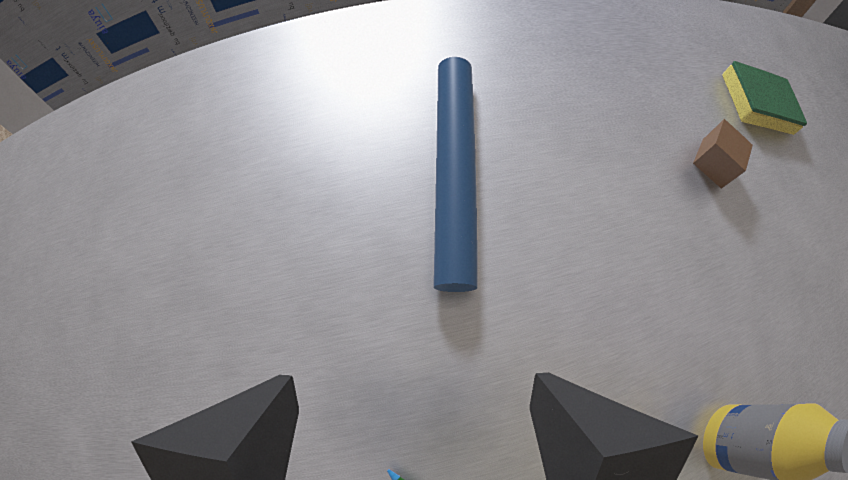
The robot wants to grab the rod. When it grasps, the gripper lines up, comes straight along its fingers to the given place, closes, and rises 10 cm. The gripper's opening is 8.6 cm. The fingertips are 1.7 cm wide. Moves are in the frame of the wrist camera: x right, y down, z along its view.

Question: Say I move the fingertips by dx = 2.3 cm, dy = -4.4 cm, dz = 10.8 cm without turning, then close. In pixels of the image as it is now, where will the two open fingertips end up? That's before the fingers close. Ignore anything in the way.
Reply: (384, 258) and (525, 257)

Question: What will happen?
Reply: It's held firmly, and lifts cleanly.

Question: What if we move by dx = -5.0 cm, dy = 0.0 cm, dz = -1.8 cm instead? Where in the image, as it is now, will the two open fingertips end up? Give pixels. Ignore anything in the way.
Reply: (156, 394) and (390, 414)

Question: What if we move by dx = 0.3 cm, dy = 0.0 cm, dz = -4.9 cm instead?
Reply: (251, 458) and (586, 453)

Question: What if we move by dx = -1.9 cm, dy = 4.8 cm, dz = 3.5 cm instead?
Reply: (288, 454) and (467, 458)

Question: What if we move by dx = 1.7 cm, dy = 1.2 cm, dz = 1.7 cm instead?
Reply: (351, 408) and (559, 400)

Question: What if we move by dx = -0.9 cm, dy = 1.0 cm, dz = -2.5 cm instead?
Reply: (251, 445) and (522, 449)

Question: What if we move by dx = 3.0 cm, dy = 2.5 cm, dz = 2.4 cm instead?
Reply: (384, 429) and (577, 418)

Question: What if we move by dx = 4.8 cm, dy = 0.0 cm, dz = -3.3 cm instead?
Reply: (428, 441) and (691, 408)

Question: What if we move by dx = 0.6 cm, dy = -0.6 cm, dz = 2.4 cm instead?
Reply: (325, 359) and (532, 356)
